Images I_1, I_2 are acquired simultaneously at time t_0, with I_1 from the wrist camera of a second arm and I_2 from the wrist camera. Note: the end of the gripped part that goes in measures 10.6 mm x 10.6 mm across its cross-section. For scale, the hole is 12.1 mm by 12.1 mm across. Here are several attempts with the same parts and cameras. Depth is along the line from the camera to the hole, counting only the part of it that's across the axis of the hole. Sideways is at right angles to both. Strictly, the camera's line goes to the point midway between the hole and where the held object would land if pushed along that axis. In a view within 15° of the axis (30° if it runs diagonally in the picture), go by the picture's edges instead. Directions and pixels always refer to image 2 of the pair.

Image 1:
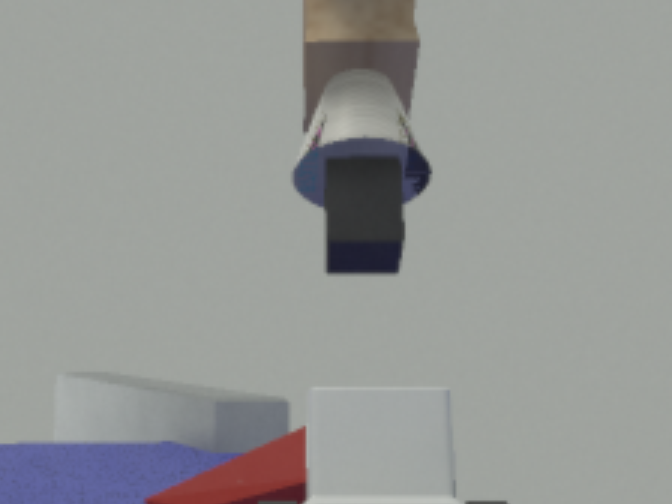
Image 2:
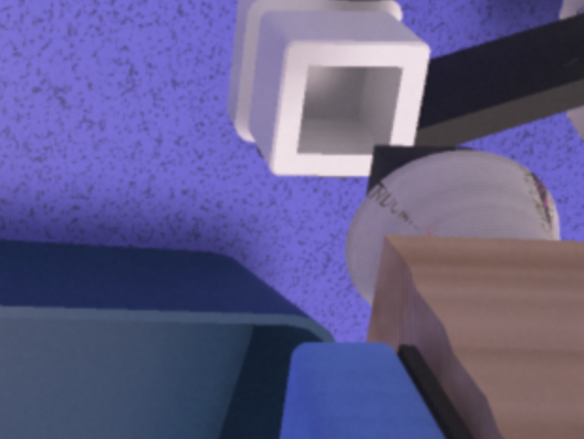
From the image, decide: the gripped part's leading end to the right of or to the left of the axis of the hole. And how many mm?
Right, 1.2 mm
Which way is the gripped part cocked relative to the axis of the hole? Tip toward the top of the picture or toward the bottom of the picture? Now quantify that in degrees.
0°
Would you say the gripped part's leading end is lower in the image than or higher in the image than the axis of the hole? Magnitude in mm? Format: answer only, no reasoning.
Lower, 1.0 mm
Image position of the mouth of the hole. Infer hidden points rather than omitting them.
(349, 111)
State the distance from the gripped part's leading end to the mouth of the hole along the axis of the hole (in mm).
21.7 mm

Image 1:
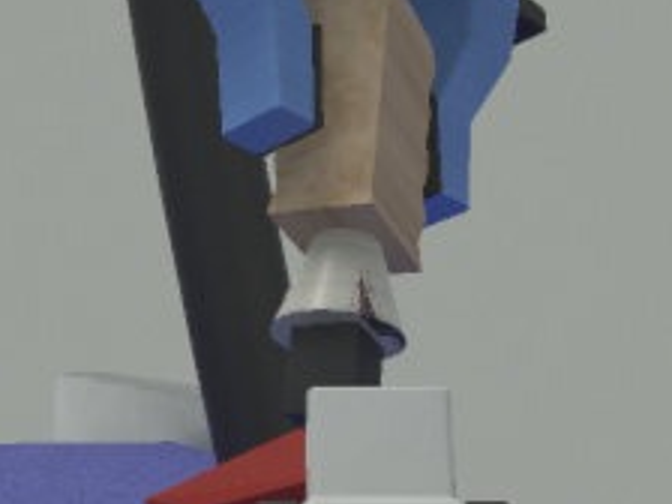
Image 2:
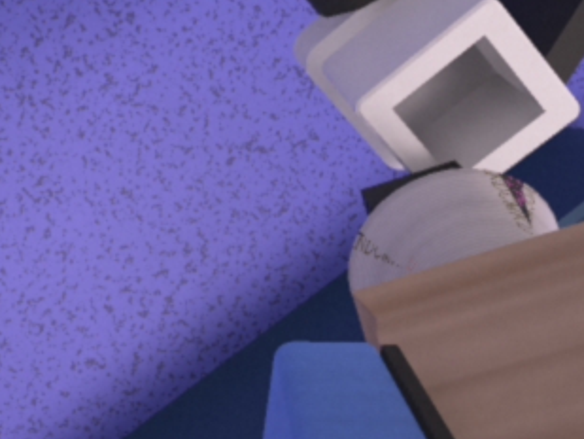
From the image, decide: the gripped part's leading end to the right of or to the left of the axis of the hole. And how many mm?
Left, 11.6 mm
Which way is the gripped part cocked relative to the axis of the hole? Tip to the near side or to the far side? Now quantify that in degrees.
Far side, 6°
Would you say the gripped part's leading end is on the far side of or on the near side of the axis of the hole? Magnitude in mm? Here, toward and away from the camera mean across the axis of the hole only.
Far side, 5.5 mm
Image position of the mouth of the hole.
(468, 110)
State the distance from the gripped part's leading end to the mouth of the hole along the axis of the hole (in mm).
1.4 mm

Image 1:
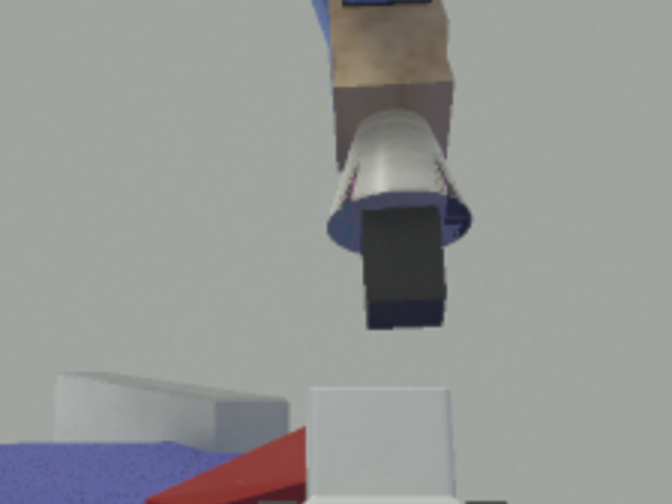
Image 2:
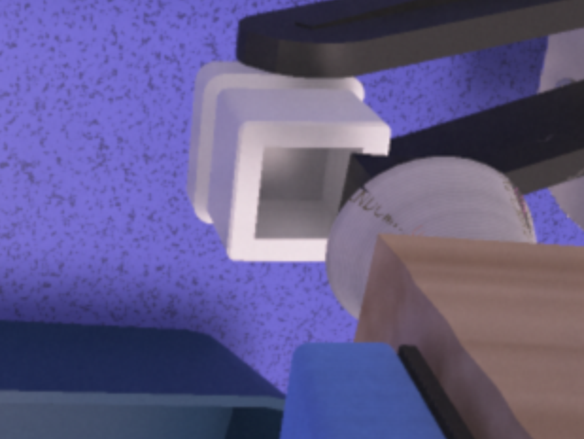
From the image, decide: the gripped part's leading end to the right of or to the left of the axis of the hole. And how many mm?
Right, 5.5 mm
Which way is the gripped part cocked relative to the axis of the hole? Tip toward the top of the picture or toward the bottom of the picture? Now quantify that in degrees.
Up, 2°
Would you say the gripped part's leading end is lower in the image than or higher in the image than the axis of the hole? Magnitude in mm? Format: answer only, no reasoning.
Higher, 4.0 mm
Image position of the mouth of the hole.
(307, 194)
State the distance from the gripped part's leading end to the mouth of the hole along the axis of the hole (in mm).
11.3 mm
